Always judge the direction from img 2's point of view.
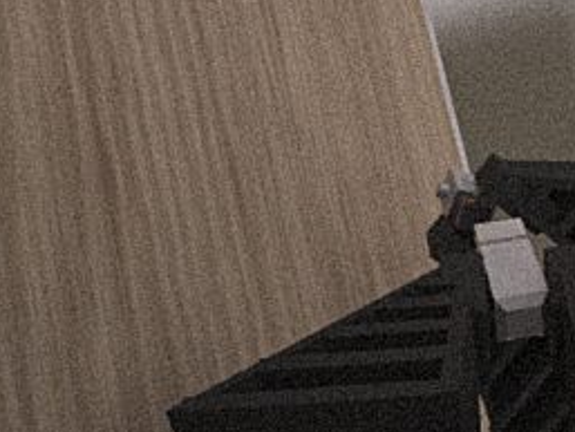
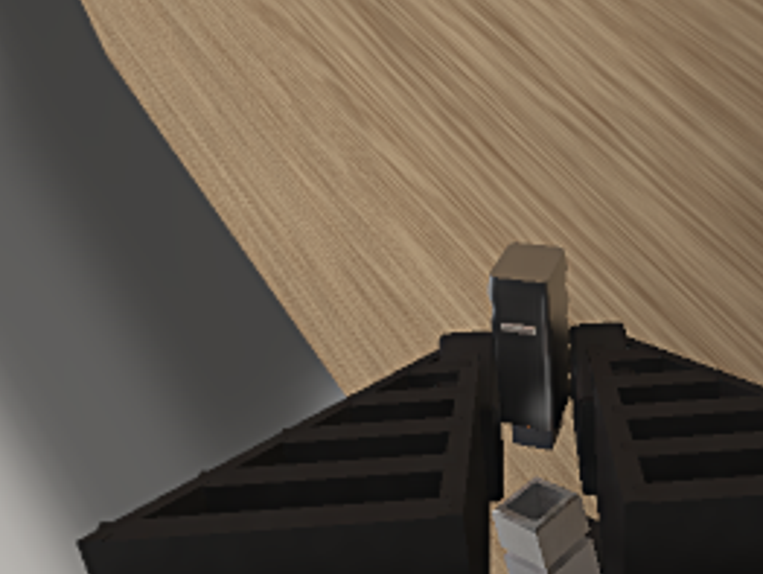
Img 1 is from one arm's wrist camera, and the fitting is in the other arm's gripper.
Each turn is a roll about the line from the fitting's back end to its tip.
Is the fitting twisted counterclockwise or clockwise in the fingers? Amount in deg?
clockwise, 19°

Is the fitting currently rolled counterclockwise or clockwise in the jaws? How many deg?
clockwise, 19°
